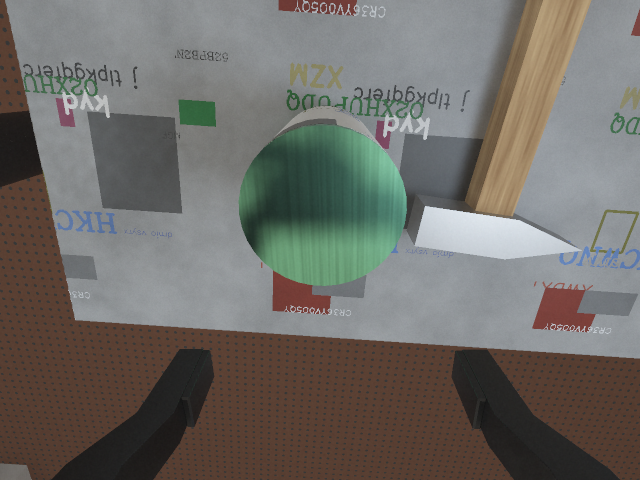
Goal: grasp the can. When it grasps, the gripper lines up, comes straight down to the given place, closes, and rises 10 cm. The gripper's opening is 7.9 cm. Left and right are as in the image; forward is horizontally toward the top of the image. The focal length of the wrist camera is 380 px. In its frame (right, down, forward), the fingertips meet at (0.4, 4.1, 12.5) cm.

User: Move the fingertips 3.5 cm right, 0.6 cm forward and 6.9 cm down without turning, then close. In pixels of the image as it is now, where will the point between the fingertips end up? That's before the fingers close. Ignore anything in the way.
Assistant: (403, 257)

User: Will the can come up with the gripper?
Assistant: No.

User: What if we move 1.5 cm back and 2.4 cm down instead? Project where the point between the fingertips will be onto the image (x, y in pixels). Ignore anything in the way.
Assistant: (330, 352)

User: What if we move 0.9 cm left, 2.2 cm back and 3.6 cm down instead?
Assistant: (309, 347)

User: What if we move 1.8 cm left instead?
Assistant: (278, 362)

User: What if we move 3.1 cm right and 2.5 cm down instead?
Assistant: (411, 320)

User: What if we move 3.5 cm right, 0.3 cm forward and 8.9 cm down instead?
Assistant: (395, 248)

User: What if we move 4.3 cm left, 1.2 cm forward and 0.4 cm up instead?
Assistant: (191, 339)

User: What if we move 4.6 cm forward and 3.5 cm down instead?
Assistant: (332, 197)

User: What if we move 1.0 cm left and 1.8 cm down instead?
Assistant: (305, 329)
